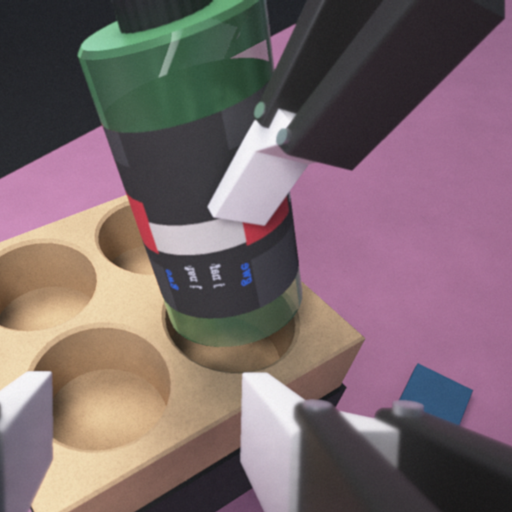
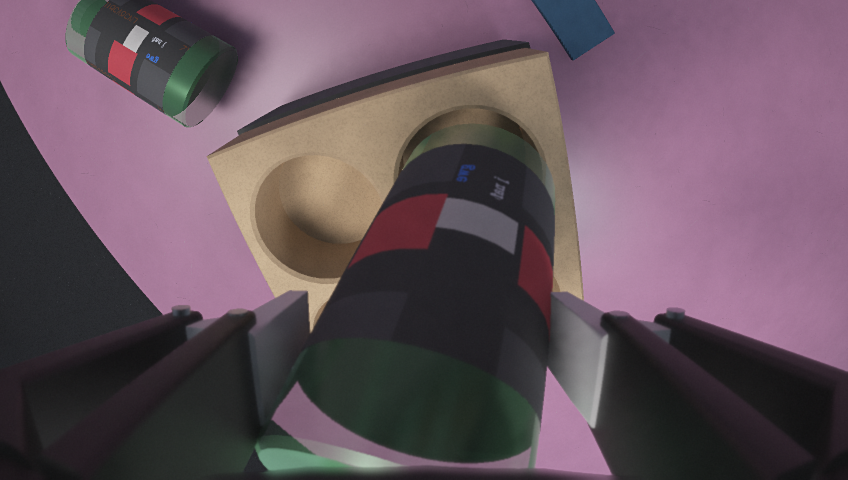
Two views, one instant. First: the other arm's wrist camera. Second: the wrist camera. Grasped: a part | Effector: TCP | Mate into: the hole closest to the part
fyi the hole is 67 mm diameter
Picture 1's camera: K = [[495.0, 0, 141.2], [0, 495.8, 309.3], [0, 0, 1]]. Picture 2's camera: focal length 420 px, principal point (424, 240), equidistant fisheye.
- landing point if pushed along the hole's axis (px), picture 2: (475, 182)
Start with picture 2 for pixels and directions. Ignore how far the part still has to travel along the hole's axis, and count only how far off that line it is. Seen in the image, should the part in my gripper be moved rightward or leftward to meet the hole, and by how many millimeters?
Leftward, 1.7 mm
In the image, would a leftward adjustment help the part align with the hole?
Yes
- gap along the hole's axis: 12.1 mm
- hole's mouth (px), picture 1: (229, 315)
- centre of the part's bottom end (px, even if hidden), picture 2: (478, 191)
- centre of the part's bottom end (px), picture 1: (234, 302)
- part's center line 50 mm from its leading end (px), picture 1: (213, 215)
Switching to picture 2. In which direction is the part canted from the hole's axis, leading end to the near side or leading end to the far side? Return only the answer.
near side
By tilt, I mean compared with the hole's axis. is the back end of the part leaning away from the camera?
yes
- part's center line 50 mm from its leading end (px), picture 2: (455, 273)
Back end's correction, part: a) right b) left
a
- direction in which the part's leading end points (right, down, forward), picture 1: [0.29, 0.74, 0.60]
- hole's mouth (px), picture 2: (471, 182)
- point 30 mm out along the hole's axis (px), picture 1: (237, 274)
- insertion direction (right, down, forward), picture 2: [0.01, -0.47, 0.88]
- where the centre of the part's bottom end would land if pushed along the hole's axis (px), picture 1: (231, 318)
